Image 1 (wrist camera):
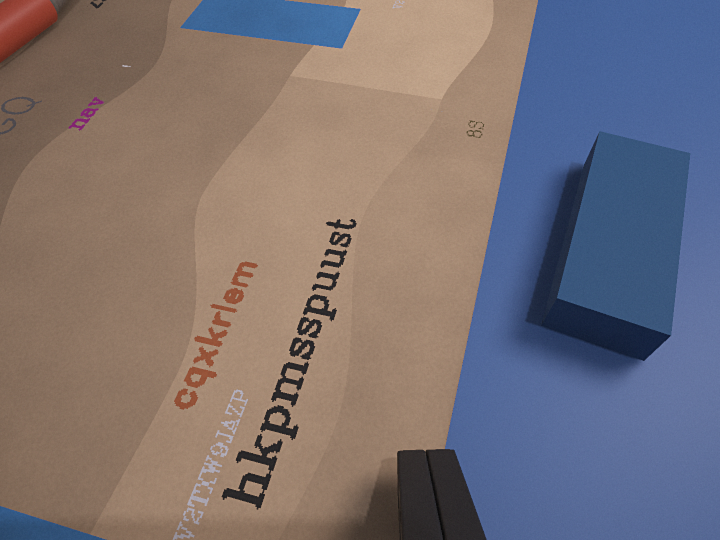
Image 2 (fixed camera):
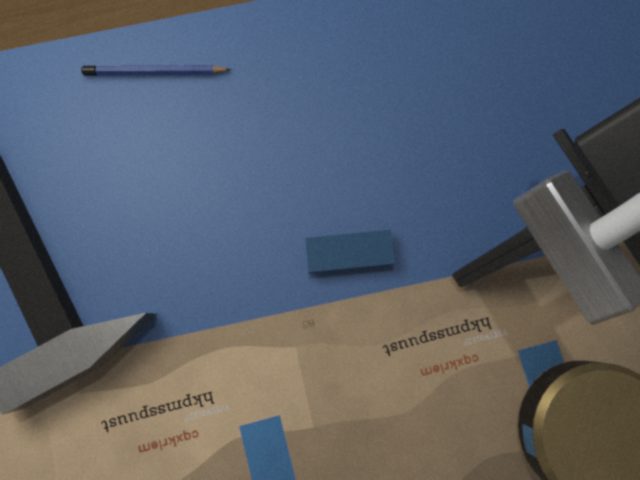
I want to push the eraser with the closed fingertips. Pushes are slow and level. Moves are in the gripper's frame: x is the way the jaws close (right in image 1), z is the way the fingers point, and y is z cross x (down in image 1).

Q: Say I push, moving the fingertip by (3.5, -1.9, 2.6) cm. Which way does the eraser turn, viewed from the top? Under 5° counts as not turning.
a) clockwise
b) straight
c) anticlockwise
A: b
